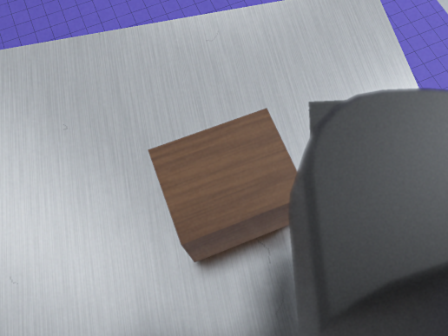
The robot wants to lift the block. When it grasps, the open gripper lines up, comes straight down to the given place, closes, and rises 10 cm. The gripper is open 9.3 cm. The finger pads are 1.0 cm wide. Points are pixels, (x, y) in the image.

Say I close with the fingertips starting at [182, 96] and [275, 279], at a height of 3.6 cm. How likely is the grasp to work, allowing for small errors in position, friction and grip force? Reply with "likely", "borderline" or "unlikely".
likely
